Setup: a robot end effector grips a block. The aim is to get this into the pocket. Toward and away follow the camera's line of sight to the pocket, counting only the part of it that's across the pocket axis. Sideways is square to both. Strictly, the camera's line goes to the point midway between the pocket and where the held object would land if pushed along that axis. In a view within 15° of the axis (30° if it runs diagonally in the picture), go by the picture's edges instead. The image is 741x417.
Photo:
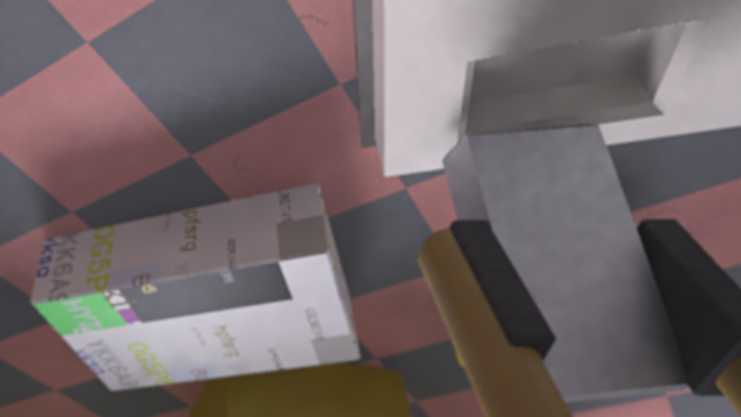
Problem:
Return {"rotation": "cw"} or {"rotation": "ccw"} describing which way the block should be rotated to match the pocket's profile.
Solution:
{"rotation": "ccw"}

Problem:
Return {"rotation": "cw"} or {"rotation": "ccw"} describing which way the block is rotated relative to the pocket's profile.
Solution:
{"rotation": "cw"}

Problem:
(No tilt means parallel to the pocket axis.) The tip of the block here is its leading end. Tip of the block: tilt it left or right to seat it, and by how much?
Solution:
Left by 6°

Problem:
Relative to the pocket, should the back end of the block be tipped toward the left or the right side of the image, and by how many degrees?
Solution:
Toward the right side, 6 degrees

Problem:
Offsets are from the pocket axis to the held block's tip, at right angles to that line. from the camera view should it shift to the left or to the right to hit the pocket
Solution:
to the right

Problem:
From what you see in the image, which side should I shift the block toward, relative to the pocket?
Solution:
The right

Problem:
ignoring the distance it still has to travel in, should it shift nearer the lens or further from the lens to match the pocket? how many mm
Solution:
nearer the lens, 3.6 mm

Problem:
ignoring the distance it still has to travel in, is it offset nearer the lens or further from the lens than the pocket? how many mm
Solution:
further from the lens, 3.6 mm

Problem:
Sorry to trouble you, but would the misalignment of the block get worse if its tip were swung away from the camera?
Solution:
No

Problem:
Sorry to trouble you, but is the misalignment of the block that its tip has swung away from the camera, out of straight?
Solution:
No
